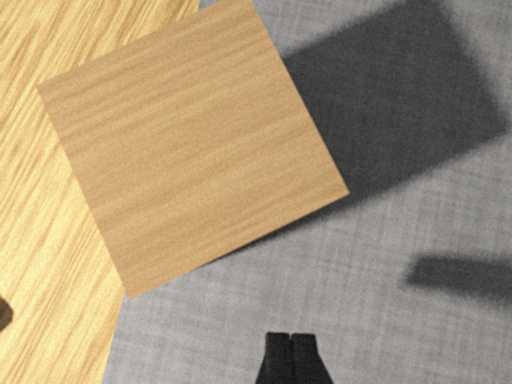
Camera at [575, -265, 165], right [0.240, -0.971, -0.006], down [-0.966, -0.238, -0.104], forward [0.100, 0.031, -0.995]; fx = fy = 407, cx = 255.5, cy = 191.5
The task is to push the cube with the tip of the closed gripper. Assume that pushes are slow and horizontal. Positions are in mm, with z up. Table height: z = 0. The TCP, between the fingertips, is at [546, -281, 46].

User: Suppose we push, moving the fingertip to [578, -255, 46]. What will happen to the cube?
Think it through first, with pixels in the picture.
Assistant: The push goes from [289, 347] to [226, 215].
In the picture, it goes mostly up.
The center of mass is at [205, 160]. Projected to the push's height, it's at [198, 151].
The push's line passes through the center of mass.
Pushing up, through the center of mass, slides it with almost no turn.
Answer: It slides along with almost no turn.

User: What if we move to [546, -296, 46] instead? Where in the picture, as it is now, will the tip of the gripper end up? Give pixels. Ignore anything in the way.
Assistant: [341, 361]

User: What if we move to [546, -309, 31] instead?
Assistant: [369, 356]

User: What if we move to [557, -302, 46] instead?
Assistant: [367, 327]
